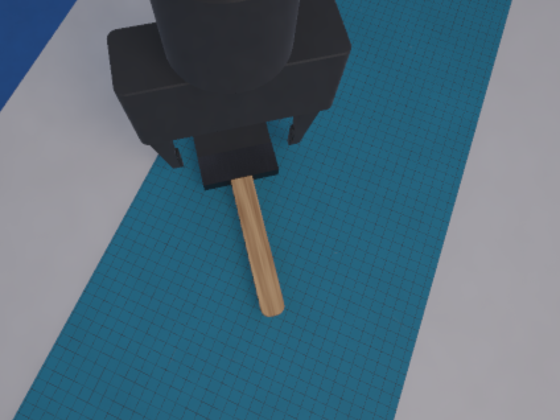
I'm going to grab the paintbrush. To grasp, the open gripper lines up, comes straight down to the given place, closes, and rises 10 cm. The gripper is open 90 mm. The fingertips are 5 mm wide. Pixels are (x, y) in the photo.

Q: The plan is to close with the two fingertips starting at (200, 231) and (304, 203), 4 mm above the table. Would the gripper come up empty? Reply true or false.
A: false
